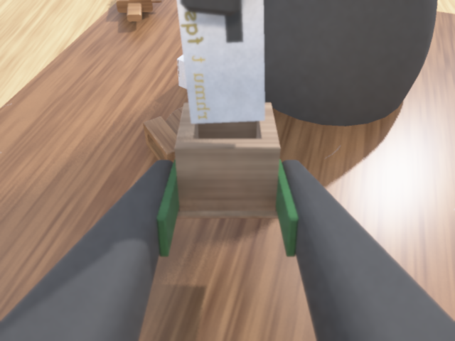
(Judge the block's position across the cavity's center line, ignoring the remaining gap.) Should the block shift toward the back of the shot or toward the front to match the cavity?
Toward the back
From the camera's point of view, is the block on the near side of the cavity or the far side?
The near side.
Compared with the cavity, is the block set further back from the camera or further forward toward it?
Further forward
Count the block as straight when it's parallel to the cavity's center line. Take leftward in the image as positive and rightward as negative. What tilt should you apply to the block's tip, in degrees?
3°
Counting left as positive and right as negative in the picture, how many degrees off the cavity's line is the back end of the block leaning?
3°
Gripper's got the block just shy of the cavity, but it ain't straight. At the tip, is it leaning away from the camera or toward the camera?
Toward
